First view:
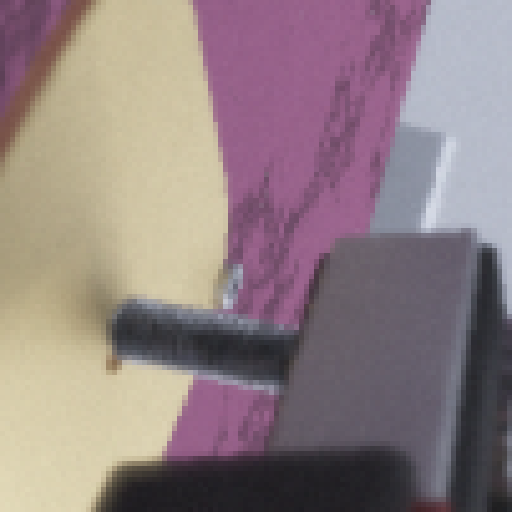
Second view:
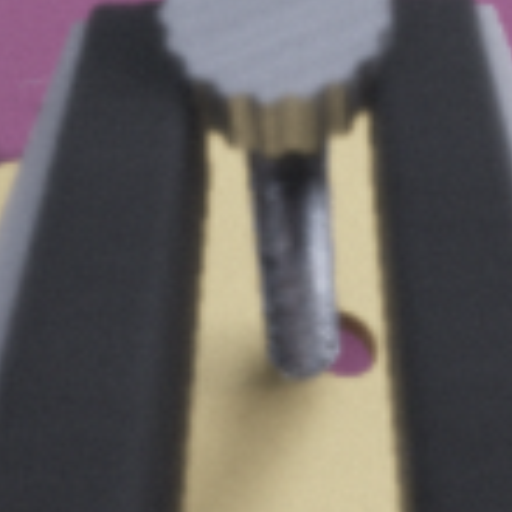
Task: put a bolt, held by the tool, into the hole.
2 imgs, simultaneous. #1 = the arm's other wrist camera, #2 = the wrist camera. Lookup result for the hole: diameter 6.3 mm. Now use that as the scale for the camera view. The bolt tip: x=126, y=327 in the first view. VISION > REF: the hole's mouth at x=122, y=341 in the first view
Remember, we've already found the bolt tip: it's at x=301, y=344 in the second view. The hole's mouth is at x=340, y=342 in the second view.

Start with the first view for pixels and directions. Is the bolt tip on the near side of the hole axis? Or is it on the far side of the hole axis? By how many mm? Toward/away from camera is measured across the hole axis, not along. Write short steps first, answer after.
The first view: tip at x=126, y=327, hole at x=122, y=341
The second view: tip at x=301, y=344, hole at x=340, y=342
Let g be the gap along the axis, d the offset away from the first view's camera, and s the offset downward in the first view
s ≈ -1.3 mm
In the first view it looks 0.0 mm out along the axis: 0.96 g + 0.28 d = 0.0
In the second view it looks -1.3 mm out along the axis: 0.67 g + 0.67 d - 0.33 s = -1.3
Solving: g = 1.1 mm, d = -3.6 mm
So: Near side, 3.6 mm
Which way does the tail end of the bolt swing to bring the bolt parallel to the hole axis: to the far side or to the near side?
Far side
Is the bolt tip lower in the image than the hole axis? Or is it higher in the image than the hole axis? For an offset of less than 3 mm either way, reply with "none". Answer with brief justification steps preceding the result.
Tip at x=126, y=327, hole at x=122, y=341
Gap along the axis ≈ 1.1 mm
Pushed straight in, it lands at x=115, y=324
Its miss has a component of 14.4 px toward the top of the picture
Scale that way ≈ 11.36 px/mm
Offset = 14.4 / 11.36 = 1.3 mm
So: none
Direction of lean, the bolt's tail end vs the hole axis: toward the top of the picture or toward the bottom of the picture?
Up
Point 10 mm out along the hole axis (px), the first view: x=226, y=368
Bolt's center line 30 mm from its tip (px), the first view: x=423, y=388
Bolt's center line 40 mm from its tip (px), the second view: x=276, y=15
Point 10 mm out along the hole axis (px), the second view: x=370, y=251
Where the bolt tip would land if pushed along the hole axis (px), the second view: x=298, y=354
